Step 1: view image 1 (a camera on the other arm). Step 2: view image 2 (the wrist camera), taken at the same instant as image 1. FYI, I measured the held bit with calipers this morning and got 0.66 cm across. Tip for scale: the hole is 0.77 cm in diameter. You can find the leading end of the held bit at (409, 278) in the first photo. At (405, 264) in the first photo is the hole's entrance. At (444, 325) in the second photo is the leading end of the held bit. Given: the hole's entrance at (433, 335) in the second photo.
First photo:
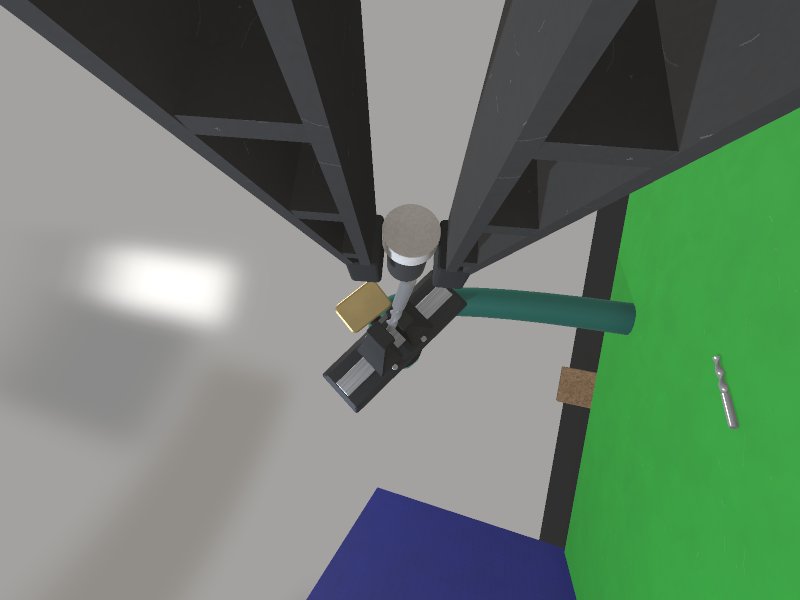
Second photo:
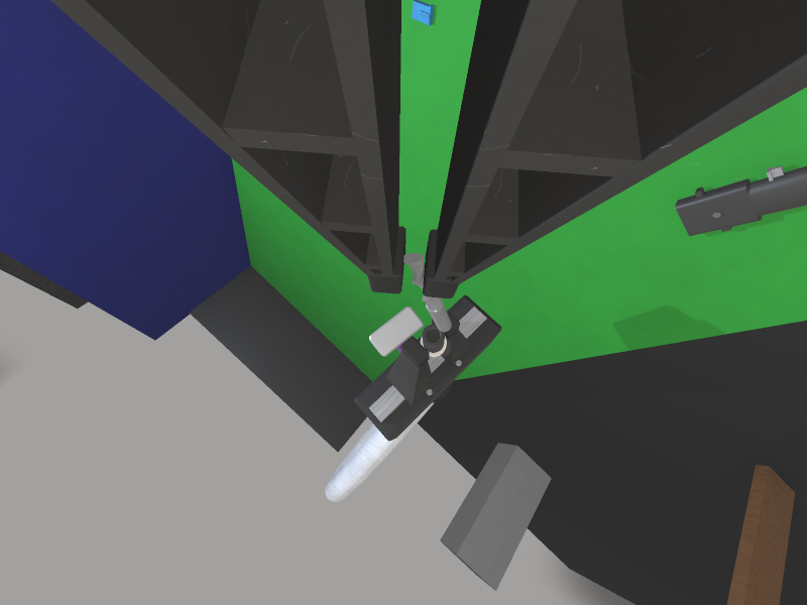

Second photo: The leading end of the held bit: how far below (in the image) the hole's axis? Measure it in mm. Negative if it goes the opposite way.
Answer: +1.6
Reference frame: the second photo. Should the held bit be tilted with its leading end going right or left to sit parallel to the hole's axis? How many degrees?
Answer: left, 8.6°
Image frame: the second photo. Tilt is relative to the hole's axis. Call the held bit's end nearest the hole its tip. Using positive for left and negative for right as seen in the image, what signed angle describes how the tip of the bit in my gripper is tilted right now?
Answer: -8.6°
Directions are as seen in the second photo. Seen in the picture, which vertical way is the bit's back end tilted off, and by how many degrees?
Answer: Up, 1.6°
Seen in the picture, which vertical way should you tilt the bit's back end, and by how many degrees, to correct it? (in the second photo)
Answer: Down, 1.6°
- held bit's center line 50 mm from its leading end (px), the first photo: (393, 317)
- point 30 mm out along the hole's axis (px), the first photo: (401, 290)
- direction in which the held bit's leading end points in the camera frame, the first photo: [0.14, -0.37, -0.92]
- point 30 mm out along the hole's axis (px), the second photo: (432, 321)
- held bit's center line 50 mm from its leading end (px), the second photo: (424, 285)
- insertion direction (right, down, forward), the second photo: [0.10, 0.30, 0.95]
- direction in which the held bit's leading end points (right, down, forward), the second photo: [0.24, 0.32, 0.92]
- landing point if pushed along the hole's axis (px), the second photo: (443, 338)
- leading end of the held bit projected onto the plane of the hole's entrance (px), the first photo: (415, 251)
